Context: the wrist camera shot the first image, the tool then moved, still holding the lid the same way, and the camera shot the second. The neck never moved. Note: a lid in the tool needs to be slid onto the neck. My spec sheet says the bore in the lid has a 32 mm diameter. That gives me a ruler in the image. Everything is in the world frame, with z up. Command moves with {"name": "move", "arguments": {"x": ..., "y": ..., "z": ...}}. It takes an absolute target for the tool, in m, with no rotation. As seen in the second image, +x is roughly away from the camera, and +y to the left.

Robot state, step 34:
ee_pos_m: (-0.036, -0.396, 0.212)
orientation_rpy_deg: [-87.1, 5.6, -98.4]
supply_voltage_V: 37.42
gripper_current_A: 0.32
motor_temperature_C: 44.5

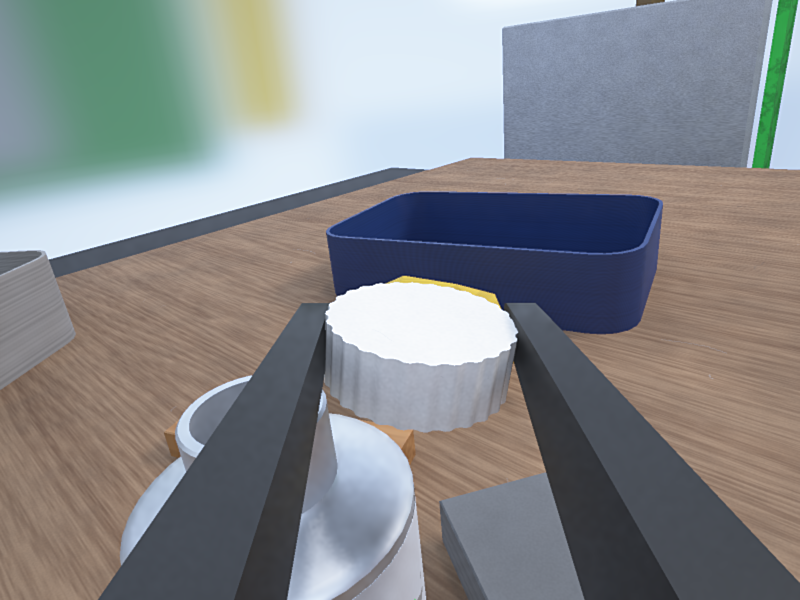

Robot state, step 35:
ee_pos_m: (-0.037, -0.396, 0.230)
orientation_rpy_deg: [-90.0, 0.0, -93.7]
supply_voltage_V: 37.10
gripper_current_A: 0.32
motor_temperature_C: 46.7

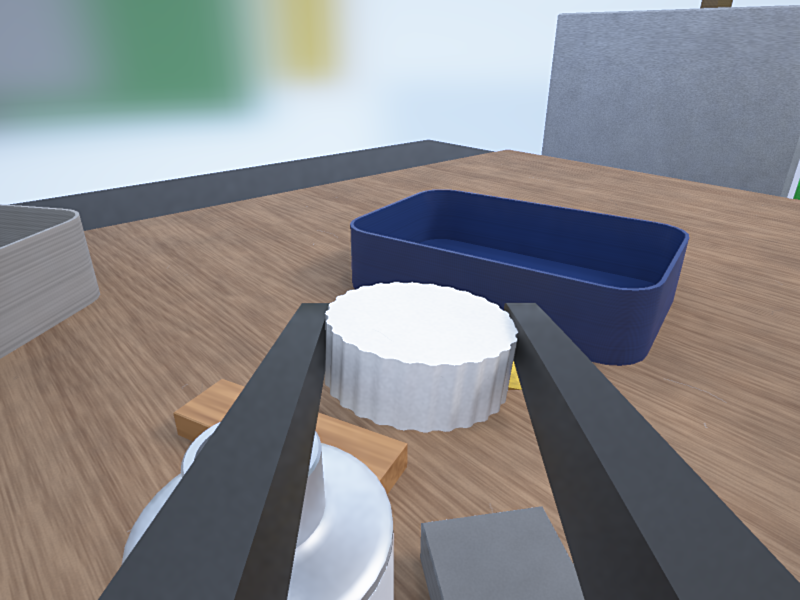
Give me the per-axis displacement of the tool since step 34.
(-0.001, 0.000, 0.018)

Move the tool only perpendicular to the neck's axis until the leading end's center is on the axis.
{"name": "move", "arguments": {"x": -0.031, "y": -0.360, "z": 0.230}}
